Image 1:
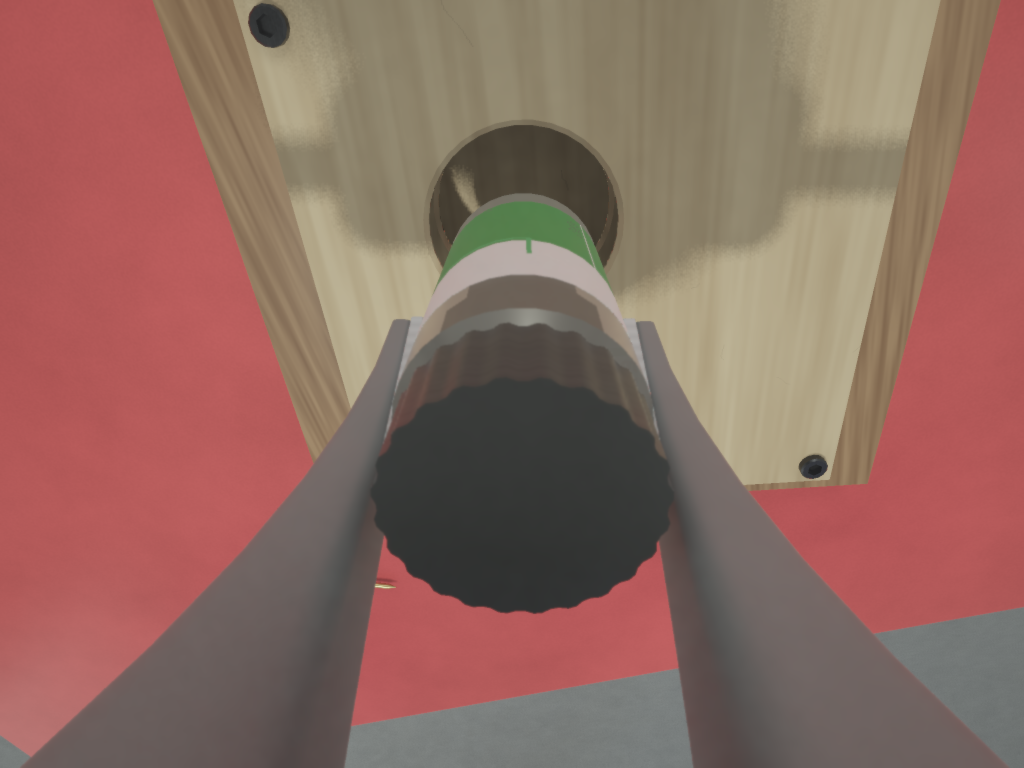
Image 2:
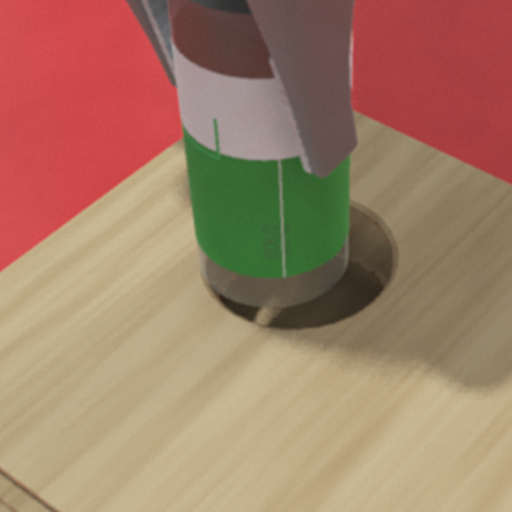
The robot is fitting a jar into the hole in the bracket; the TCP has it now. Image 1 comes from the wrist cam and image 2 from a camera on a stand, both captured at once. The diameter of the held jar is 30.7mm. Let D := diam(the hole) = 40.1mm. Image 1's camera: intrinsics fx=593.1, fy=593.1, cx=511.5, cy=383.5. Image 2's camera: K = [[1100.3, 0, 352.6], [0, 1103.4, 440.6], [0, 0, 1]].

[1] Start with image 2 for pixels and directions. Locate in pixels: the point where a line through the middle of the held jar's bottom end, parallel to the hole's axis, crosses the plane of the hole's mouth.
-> (275, 274)

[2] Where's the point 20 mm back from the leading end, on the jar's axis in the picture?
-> (269, 184)

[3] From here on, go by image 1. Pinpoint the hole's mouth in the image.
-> (523, 228)

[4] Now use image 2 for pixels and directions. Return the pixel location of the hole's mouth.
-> (299, 256)

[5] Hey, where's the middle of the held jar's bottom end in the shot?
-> (273, 262)

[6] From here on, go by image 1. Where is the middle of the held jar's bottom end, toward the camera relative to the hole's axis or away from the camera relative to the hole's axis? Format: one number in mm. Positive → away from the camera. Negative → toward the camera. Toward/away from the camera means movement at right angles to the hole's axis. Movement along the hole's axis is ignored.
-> 7

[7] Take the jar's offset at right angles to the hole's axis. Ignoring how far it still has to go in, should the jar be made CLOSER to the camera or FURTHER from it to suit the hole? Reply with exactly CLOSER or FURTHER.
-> CLOSER

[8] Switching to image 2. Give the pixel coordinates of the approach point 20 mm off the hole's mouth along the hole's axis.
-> (293, 182)

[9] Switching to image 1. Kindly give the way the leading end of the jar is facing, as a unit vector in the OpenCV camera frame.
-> [0.02, -0.48, 0.88]

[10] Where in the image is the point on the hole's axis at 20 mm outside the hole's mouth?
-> (522, 260)

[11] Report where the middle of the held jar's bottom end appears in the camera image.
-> (523, 265)

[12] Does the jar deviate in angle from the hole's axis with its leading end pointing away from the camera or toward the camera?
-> Away

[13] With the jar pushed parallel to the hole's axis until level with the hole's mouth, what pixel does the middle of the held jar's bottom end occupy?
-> (523, 260)

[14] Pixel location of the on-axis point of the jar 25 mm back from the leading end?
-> (522, 309)

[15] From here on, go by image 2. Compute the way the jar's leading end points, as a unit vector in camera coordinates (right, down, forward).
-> [-0.02, 0.63, 0.78]
